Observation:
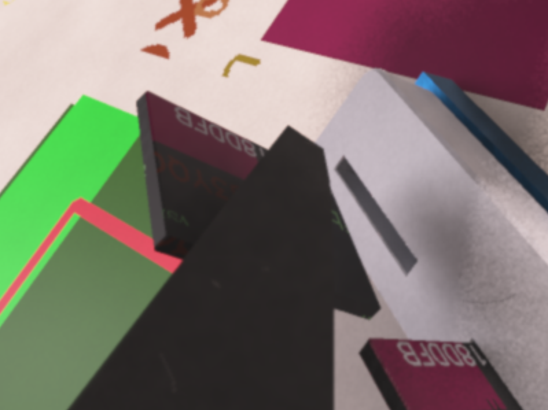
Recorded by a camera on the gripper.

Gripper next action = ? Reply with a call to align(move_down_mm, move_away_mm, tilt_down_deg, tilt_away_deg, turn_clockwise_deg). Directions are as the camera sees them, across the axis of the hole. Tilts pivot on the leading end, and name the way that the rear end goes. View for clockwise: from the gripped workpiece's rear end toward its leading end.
align(-4.9, 6.0, 8, -1, -5)
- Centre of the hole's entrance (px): (372, 210)
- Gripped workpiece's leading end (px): (347, 242)
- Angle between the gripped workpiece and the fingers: 60 degrees
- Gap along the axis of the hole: 9 mm
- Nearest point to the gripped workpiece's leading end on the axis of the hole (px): (328, 200)
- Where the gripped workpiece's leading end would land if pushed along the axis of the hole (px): (392, 250)
